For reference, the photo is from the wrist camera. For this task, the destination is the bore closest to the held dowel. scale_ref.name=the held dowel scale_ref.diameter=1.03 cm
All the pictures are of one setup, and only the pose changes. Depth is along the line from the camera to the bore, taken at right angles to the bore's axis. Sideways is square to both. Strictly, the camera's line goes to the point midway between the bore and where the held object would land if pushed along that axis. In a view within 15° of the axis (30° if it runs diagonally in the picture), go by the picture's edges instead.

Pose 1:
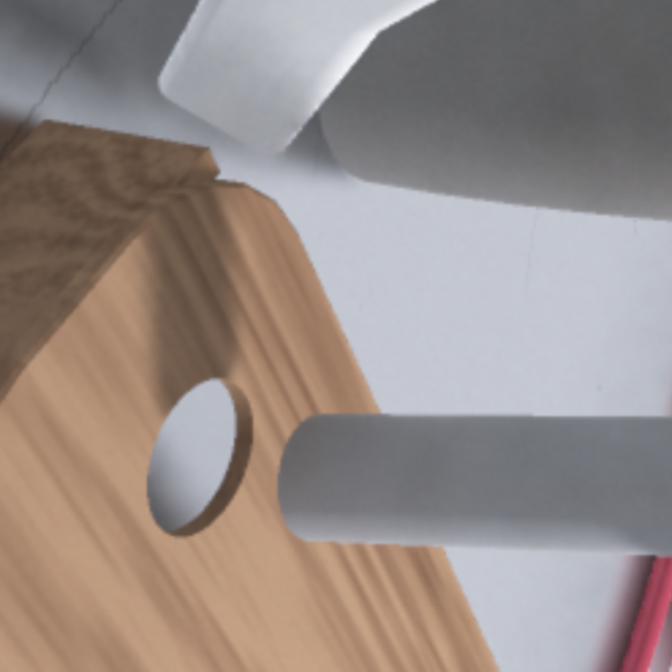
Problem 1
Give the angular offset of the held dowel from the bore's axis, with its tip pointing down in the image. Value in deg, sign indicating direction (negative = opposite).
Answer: +10
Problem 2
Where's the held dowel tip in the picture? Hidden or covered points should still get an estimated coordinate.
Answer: (317, 476)
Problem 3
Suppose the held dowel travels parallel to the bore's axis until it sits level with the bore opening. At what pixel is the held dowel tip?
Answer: (206, 449)

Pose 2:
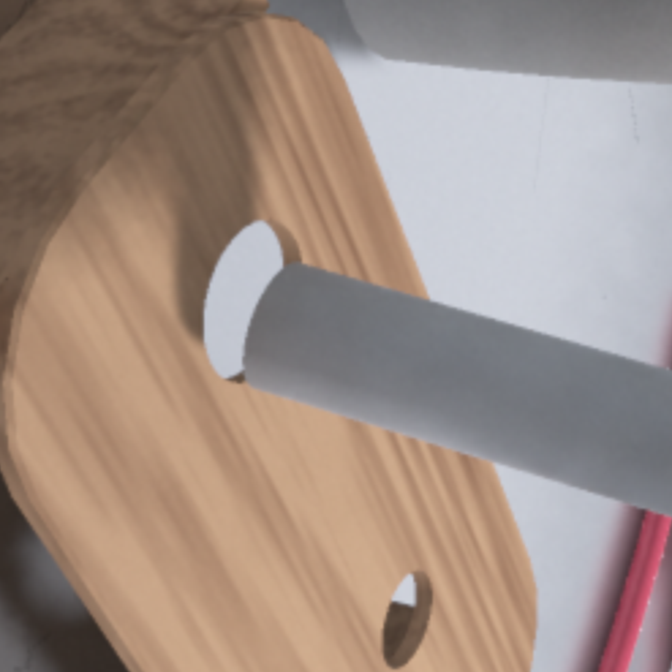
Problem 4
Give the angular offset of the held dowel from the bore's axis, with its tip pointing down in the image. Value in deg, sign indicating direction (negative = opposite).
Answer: -6
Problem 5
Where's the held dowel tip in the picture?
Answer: (278, 325)
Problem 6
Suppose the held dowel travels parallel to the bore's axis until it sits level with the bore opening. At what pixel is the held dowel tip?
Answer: (221, 315)

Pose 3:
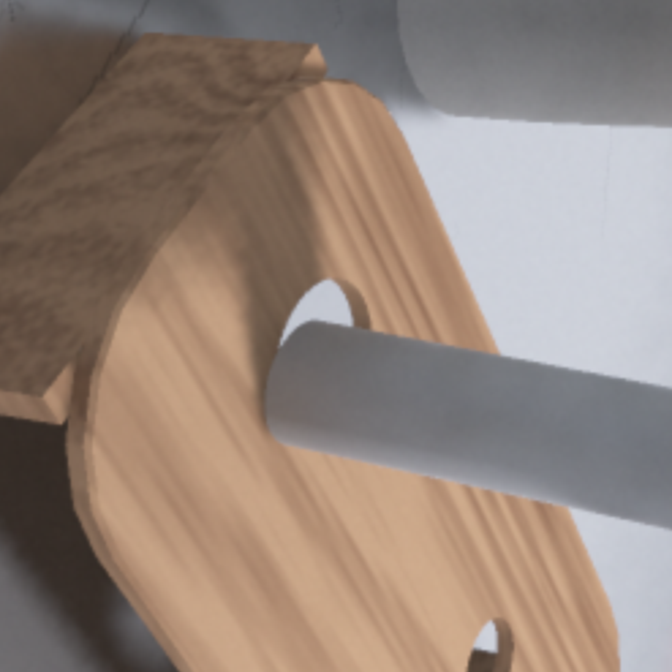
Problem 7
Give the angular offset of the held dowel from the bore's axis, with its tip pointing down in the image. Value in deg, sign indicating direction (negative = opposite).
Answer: -3
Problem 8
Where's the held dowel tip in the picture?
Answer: (303, 382)
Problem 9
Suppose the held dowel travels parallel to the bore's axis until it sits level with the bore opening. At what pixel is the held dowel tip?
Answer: (297, 381)
